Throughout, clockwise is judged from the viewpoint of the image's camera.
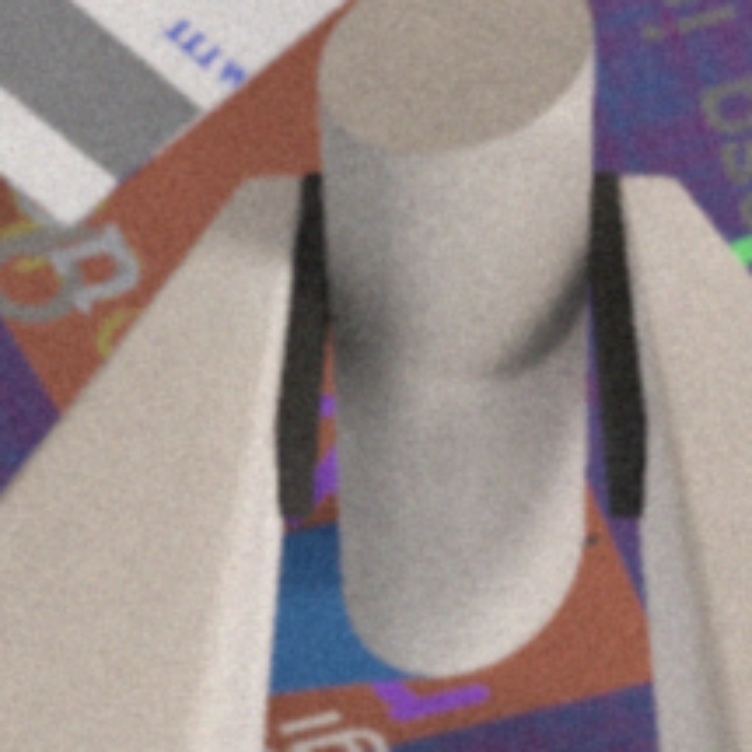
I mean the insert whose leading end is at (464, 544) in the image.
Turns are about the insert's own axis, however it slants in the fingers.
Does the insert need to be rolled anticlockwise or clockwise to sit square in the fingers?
Anticlockwise
